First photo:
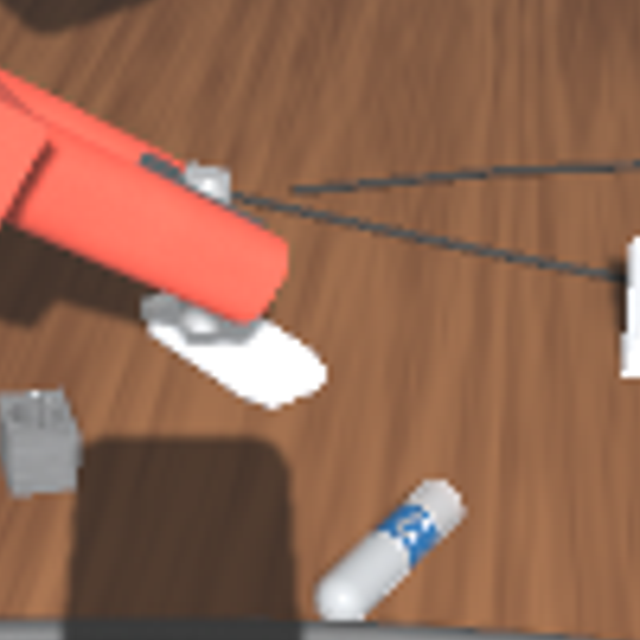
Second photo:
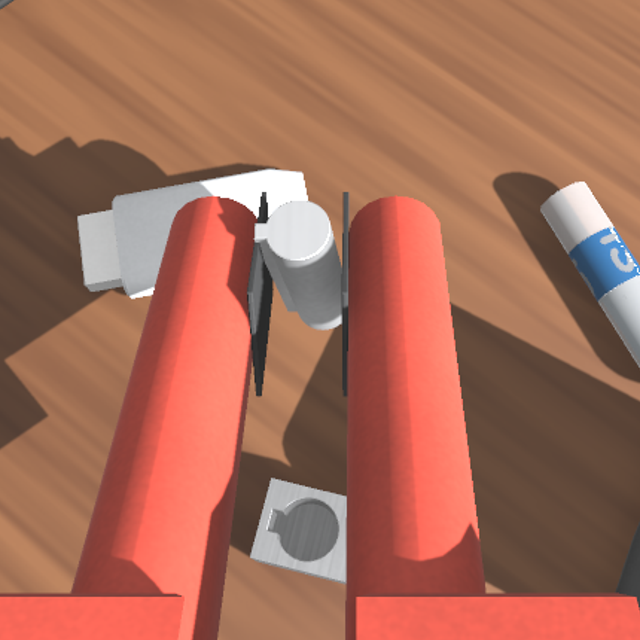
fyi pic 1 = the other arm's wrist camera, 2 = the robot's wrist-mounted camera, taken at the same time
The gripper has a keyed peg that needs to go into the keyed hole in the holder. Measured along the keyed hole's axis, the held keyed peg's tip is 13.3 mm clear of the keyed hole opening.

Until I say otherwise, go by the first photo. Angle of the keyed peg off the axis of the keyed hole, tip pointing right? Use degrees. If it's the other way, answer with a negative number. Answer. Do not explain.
1.3

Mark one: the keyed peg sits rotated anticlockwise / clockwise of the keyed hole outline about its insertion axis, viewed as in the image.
anticlockwise

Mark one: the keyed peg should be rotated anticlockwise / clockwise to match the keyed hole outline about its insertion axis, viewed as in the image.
clockwise

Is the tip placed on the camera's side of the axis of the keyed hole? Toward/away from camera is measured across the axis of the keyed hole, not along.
No

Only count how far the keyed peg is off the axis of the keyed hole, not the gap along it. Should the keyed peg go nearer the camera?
Yes

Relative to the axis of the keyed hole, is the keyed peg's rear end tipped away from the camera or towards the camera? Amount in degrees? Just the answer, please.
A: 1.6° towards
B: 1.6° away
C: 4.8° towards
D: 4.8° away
D
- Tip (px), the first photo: (202, 323)
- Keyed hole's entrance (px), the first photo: (36, 413)
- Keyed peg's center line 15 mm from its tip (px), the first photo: (204, 248)
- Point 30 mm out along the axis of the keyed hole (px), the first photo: (35, 270)
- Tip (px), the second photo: (323, 304)
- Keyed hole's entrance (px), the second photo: (307, 528)
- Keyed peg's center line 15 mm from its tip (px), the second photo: (311, 269)
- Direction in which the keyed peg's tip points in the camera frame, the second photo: [0.09, 0.35, 0.93]
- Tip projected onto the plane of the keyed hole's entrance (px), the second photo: (326, 328)
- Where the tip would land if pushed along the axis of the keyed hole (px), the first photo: (198, 382)
